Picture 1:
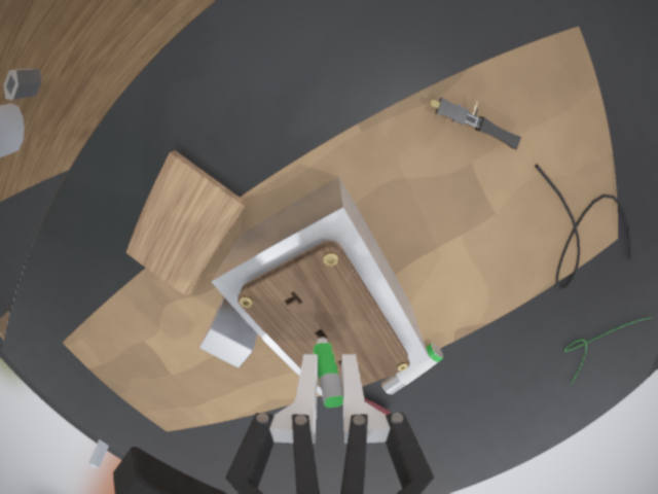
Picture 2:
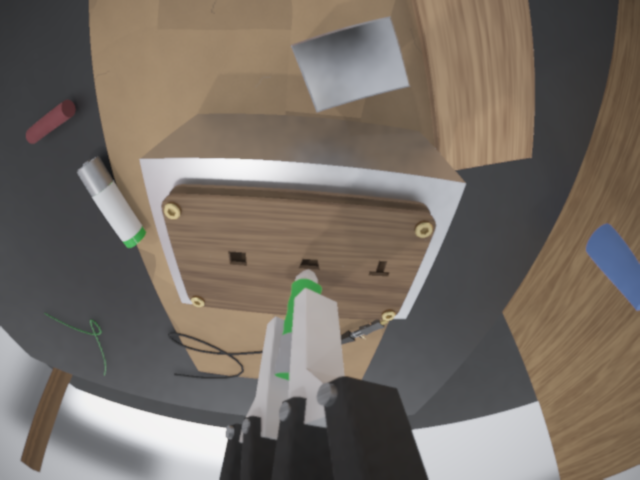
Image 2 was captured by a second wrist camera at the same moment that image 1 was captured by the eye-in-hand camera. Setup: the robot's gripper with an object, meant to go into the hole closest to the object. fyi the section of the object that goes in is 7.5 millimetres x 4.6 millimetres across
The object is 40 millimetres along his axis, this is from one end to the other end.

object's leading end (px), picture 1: (320, 340)
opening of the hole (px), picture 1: (320, 334)
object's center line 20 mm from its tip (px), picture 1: (326, 368)
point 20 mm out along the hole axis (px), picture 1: (319, 362)
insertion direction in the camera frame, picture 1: [0.00, -0.45, 0.89]
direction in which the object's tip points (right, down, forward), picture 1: [-0.18, -0.46, 0.87]
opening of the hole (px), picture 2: (309, 264)
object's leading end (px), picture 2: (309, 272)
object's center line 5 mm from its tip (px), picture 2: (307, 283)
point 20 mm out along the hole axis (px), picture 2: (308, 306)
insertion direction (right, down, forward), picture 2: [0.00, -0.63, 0.78]
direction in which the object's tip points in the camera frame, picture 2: [0.12, -0.72, 0.68]
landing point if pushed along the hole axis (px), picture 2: (309, 264)
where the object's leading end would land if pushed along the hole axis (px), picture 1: (320, 334)
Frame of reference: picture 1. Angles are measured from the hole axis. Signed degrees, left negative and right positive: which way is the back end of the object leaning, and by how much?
+10.2°
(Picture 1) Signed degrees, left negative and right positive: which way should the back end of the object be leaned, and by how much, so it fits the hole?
-10.2°
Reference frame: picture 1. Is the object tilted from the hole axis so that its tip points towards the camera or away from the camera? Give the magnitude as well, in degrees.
0.6 degrees towards
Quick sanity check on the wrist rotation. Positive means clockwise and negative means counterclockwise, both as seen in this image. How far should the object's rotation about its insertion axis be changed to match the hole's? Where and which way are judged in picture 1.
-37.1°
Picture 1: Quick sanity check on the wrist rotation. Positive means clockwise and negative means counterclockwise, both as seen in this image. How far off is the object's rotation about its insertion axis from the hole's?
37.1°
